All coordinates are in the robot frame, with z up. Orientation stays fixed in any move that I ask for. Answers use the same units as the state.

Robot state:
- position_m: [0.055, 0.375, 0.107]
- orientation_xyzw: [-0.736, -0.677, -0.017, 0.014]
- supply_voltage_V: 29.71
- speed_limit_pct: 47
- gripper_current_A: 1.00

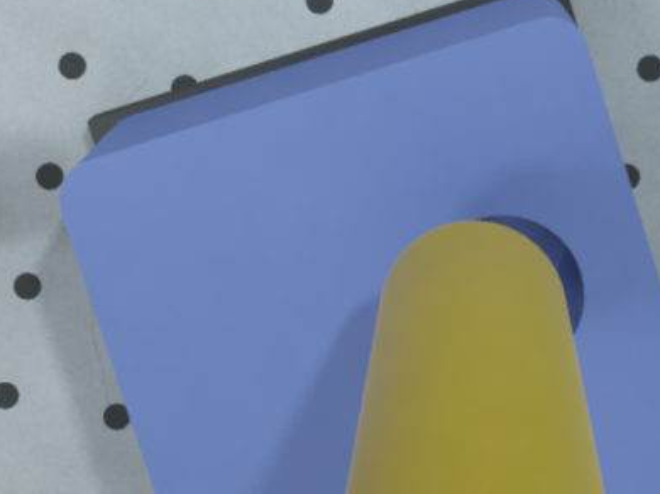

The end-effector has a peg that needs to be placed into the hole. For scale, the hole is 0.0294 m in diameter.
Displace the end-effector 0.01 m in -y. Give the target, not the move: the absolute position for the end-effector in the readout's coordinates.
[0.055, 0.365, 0.107]

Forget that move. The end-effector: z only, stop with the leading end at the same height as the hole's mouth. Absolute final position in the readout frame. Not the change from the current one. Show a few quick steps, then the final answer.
Now at [0.055, 0.375, 0.107]
Move by [0.000, 0.000, -0.021]
x: 0.055 + 0.000 = 0.055
y: 0.375 + 0.000 = 0.375
z: 0.107 - 0.021 = 0.086
So: [0.055, 0.375, 0.086]
